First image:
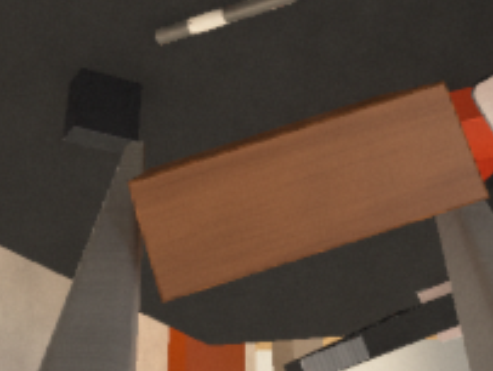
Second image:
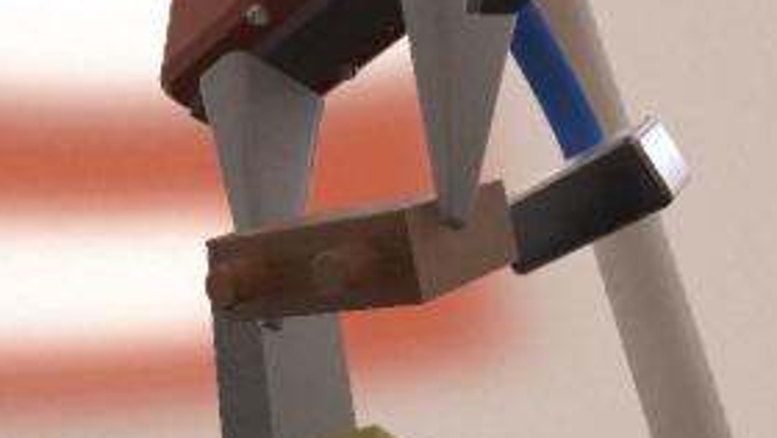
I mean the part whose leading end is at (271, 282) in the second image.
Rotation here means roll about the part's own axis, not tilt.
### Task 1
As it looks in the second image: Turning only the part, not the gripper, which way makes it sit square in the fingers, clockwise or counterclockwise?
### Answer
Counterclockwise
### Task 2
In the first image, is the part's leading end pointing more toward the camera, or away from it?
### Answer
Away
